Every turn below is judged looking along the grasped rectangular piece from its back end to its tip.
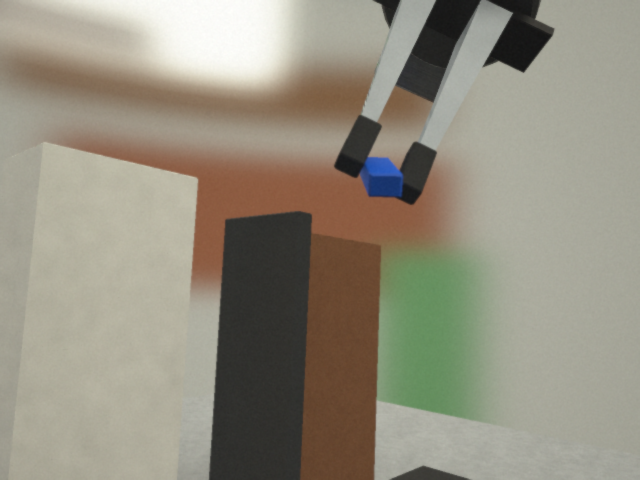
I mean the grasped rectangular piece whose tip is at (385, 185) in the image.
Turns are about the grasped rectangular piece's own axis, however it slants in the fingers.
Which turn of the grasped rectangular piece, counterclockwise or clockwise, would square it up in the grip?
counterclockwise
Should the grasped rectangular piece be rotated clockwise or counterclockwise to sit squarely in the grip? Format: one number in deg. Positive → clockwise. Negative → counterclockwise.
-23
